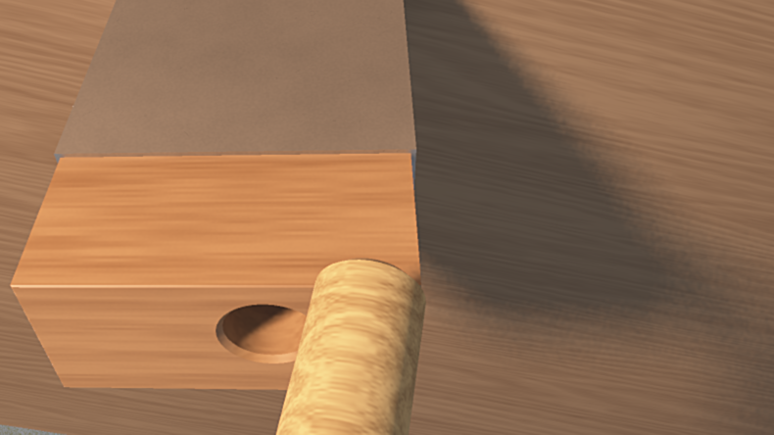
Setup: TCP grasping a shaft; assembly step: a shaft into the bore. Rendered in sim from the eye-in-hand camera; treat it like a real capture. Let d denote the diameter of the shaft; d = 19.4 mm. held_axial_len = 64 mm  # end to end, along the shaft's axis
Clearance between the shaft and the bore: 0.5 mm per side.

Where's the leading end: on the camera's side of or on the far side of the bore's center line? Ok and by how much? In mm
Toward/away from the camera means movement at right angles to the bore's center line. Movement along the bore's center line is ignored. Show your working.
Leading end at (371, 285), bore at (267, 335)
Gap along the axis ≈ 12.7 mm
Pushed straight in, it lands at (370, 230)
Its miss has a component of 108.7 px towards the camera
Scale that way ≈ 2.96 px/mm
Offset = 108.7 / 2.96 = 36.7 mm
Final answer: Camera's side, 36.7 mm

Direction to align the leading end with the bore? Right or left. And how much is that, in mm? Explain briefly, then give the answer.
Leading end at (371, 285), bore at (267, 335)
Gap along the axis ≈ 12.7 mm
Pushed straight in, it lands at (370, 230)
Its miss has a component of 97.4 px right
Scale that way ≈ 4.9 px/mm
Offset = 97.4 / 4.9 = 19.9 mm
Final answer: Left, 19.9 mm

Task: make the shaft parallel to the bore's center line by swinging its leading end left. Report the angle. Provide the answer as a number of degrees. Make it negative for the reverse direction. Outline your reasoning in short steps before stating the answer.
Leading end at (371, 285)
20 mm back along its center line: (351, 388)
If it were straight, that would be at (374, 389)
The difference has a component of 22.2 px left
At about 6.38 px/mm, that's 22.2 / 6.38 = 3.5 mm
Its back end leans asin(3.5 / 20) = 10° that way, so its leading end points right
Final answer: 10
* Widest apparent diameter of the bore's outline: 92 px
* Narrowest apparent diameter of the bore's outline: 52 px
